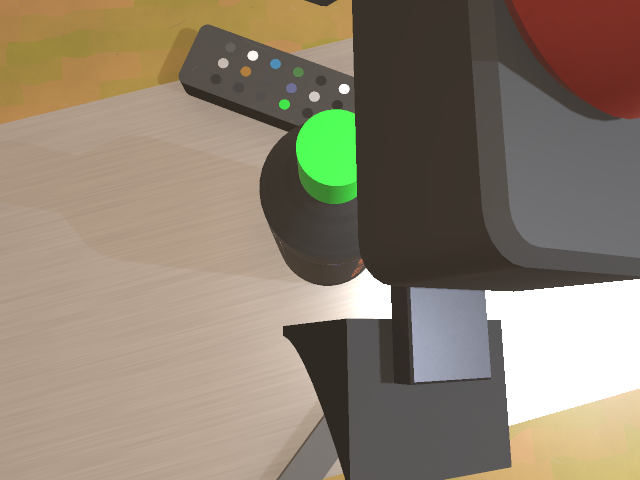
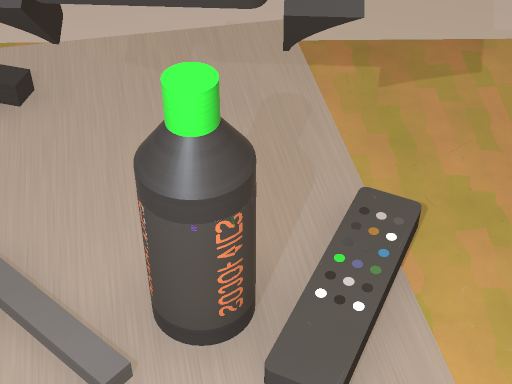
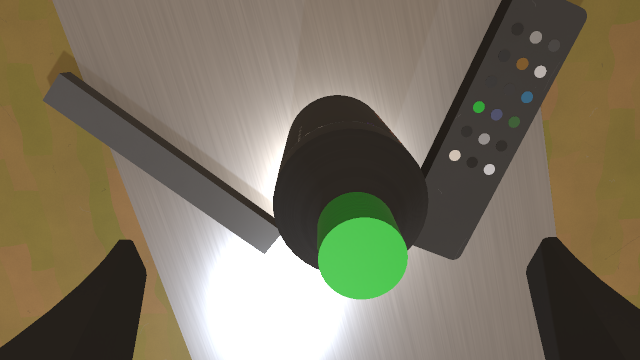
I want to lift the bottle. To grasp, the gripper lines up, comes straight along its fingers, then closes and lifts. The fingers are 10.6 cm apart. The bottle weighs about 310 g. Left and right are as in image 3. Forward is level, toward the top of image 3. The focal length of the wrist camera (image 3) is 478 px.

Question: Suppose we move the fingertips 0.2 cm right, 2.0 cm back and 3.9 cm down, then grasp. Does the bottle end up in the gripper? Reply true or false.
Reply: true

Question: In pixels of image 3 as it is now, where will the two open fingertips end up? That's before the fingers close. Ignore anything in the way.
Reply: [189, 259] and [484, 258]

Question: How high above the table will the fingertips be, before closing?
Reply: 14.7 cm

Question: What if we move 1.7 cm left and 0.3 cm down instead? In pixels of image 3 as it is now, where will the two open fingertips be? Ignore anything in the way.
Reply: [80, 251] and [469, 249]

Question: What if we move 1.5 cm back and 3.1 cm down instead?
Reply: [176, 255] and [488, 253]
